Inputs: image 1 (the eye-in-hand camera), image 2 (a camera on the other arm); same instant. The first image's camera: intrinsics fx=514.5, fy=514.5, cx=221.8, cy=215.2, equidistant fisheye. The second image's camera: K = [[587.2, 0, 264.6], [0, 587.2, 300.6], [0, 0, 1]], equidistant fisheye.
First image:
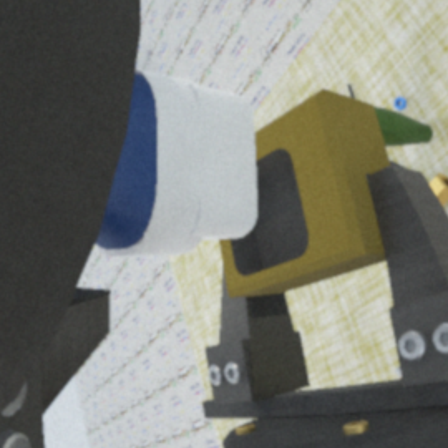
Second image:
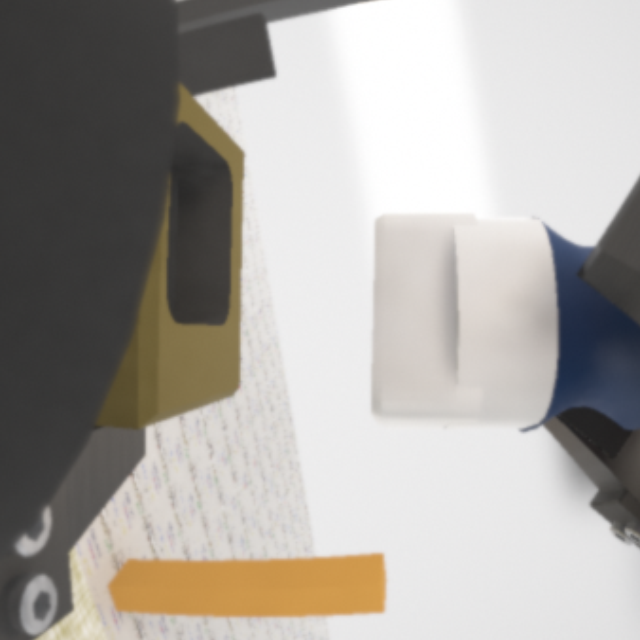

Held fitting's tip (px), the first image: [212, 172]
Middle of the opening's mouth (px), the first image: [261, 214]
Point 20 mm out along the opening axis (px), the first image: [193, 210]
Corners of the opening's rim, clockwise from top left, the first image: [219, 182], [288, 142], [312, 253], [237, 279]
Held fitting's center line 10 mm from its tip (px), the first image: [169, 168]
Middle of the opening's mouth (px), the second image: [204, 231]
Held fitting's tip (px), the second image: [377, 328]
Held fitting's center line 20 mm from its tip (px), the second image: [521, 329]
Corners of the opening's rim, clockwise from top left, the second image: [173, 111], [233, 166], [229, 326], [165, 323]
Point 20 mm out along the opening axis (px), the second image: [346, 228]
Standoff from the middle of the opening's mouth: 23.9 mm
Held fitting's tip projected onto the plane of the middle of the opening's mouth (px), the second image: [209, 326]
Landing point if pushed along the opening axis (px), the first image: [297, 182]
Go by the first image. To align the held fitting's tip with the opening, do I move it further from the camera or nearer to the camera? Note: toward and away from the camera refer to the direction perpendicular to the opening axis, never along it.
Further
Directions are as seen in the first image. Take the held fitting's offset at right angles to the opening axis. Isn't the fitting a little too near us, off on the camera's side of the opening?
Yes
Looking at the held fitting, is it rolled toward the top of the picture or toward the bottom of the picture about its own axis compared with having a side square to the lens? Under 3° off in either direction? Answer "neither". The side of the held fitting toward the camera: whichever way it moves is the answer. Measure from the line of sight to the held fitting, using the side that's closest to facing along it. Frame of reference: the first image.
Up
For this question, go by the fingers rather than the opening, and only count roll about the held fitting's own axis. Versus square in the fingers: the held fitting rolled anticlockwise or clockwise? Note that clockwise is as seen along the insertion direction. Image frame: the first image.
Anticlockwise
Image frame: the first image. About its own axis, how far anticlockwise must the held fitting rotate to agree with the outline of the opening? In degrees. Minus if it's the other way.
13
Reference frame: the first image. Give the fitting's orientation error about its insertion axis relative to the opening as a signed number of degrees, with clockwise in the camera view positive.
13°
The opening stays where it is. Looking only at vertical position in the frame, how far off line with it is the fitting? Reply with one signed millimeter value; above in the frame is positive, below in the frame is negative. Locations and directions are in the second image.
-13.5 mm
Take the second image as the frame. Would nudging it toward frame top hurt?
No
